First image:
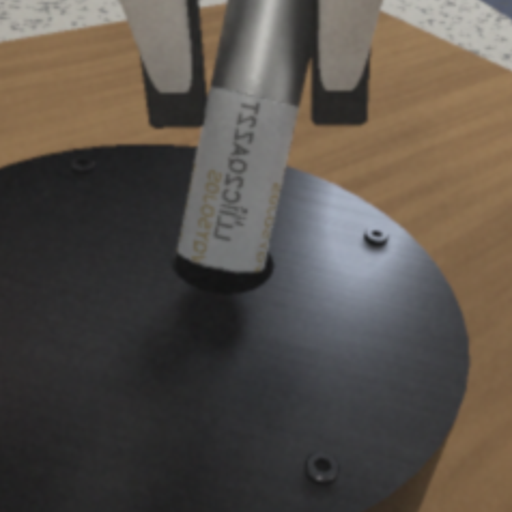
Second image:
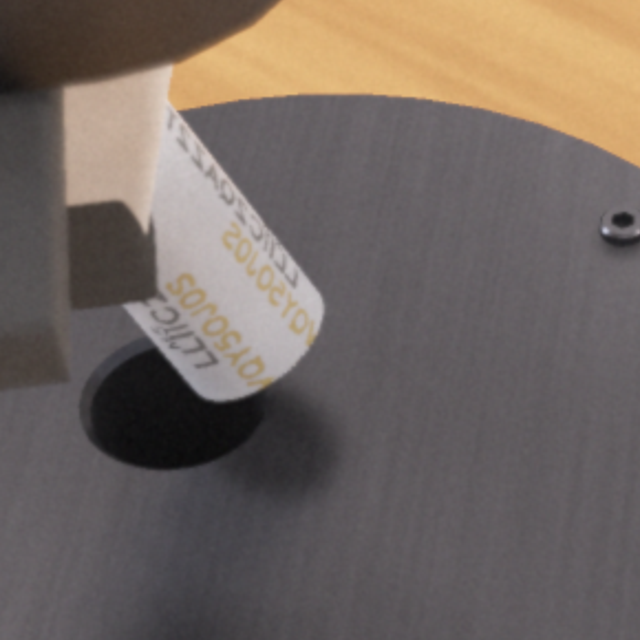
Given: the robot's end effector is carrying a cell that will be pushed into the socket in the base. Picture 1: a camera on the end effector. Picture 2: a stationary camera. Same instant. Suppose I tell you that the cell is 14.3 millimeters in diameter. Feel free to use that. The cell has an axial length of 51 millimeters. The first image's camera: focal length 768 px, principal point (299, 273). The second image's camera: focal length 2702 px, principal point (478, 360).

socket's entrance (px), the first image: (222, 260)
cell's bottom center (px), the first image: (220, 260)
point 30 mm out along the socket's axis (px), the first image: (239, 105)
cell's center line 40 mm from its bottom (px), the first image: (273, 10)
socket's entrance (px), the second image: (177, 397)
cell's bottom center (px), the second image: (258, 343)
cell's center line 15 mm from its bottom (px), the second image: (167, 231)
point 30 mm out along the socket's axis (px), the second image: (129, 152)
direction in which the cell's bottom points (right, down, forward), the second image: [0.49, 0.65, 0.58]
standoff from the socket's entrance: 6 mm
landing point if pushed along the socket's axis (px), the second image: (266, 390)
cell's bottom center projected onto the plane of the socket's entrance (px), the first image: (217, 290)
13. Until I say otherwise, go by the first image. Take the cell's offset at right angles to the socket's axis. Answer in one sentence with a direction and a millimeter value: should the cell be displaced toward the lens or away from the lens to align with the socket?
It should be displaced 8 mm away from the lens.
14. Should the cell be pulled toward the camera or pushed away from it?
pushed
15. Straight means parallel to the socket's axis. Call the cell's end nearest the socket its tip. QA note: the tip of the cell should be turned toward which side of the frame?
Right
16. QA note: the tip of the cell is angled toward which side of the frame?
Left
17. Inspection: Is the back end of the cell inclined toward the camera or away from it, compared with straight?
The back end is inclined 25.6° away from the camera.
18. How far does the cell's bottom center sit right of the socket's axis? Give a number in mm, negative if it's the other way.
0
